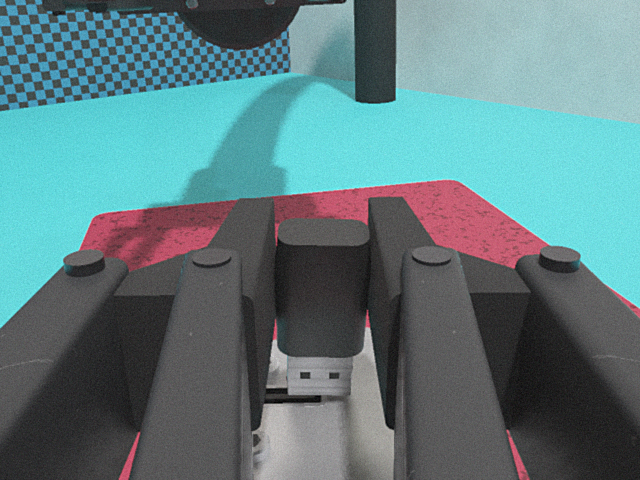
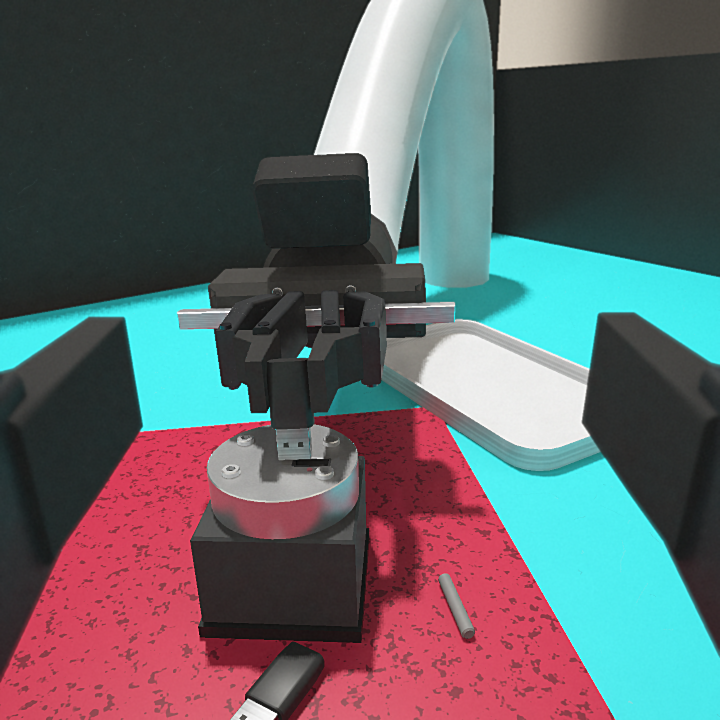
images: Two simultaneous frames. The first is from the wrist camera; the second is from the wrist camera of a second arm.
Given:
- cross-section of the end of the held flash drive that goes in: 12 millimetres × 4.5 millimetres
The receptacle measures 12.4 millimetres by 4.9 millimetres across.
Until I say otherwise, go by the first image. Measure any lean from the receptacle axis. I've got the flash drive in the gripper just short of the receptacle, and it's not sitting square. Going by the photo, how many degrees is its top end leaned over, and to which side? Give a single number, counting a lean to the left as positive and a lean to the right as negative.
-2°
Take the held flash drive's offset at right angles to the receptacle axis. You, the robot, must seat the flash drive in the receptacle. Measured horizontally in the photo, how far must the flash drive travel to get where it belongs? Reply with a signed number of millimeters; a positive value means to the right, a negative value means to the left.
-5.8 mm
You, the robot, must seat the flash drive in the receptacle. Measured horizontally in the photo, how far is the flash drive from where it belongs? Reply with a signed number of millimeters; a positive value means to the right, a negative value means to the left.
+5.8 mm
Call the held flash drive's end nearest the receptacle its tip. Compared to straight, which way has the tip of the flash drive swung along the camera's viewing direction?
Away from the camera
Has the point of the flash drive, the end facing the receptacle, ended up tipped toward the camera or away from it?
Away from it
